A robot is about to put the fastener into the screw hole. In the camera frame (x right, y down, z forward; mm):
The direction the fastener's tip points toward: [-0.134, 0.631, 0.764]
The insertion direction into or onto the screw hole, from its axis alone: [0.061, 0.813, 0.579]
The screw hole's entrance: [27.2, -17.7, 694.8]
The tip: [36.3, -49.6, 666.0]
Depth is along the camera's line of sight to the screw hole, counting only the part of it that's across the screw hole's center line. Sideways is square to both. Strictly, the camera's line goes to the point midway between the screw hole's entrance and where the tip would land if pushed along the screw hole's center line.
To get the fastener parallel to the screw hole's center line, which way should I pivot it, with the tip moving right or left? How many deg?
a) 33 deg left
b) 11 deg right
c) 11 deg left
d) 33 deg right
b
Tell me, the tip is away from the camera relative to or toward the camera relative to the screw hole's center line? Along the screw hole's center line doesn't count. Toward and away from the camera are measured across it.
Toward
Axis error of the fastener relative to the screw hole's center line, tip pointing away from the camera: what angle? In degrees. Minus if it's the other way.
15
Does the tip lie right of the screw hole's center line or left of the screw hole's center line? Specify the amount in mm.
Right, 12 mm
